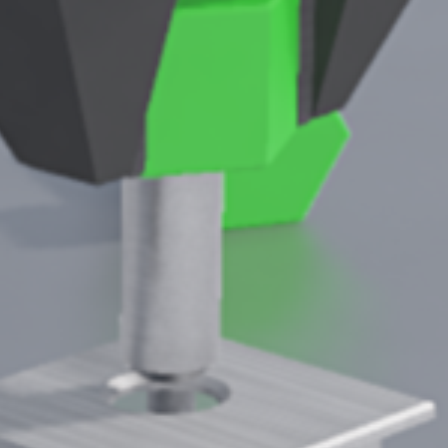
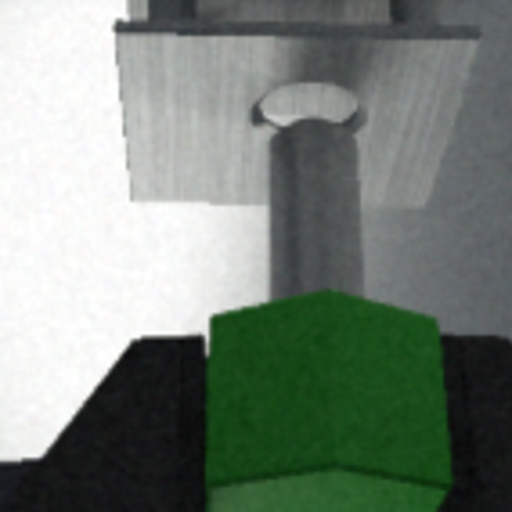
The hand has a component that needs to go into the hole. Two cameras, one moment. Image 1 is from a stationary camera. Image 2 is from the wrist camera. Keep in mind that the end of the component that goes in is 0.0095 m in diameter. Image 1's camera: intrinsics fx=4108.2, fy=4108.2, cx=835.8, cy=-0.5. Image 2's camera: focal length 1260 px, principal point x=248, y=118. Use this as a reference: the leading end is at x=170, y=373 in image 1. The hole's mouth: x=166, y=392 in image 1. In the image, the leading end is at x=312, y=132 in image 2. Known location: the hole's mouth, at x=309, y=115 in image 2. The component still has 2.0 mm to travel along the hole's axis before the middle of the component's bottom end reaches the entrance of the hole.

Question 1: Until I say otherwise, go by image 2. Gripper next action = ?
It's lined up and straight, so push it straight in.

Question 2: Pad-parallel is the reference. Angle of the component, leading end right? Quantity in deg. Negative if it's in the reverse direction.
0

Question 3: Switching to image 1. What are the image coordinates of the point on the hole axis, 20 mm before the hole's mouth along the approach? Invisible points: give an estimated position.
x=168, y=198

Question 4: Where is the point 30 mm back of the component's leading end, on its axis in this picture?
x=174, y=79

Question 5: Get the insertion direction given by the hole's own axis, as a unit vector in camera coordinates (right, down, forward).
[-0.05, 0.97, 0.24]

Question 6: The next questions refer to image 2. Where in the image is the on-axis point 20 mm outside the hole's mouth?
x=314, y=286

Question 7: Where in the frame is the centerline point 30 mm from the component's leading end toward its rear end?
x=320, y=404

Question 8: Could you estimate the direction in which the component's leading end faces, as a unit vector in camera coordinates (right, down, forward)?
[0.00, -0.85, 0.53]

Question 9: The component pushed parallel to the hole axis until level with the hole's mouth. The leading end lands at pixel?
x=311, y=116

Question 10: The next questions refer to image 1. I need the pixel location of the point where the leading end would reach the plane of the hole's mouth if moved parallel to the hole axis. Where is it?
x=169, y=392
